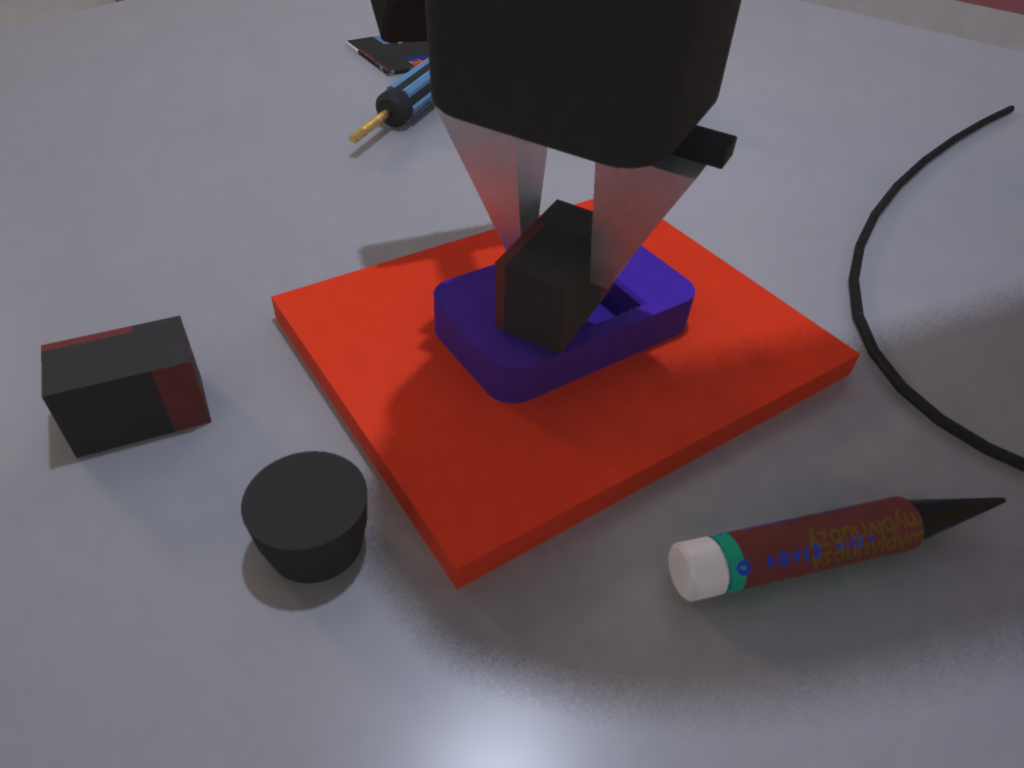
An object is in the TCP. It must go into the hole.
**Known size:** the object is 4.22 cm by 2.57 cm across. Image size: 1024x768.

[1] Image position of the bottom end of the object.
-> (556, 306)
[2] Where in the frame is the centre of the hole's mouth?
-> (571, 300)
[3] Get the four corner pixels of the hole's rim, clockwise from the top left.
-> (499, 298), (595, 264), (642, 302), (544, 341)
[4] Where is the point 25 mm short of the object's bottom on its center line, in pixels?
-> (561, 248)
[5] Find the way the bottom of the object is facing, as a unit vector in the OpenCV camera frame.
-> [-0.02, 0.68, 0.74]
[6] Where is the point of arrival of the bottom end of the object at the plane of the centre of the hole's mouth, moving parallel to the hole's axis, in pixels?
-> (555, 312)
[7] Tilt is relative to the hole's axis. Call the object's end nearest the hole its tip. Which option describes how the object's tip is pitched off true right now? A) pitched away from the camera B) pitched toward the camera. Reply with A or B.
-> A
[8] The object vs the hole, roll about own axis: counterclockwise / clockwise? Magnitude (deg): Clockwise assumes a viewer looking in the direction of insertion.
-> Counterclockwise, 26 degrees
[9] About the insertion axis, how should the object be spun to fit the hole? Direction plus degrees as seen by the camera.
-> CW 26°
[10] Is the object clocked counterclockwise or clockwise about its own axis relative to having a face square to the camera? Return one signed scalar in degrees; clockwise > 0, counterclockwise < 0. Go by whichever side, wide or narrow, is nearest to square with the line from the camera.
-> 25
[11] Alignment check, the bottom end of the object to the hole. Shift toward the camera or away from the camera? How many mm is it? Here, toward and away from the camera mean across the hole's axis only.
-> Away, 8 mm
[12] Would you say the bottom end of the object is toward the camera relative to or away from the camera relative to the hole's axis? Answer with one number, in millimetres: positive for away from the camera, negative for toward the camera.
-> -8
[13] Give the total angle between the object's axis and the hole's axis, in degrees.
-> 4 degrees
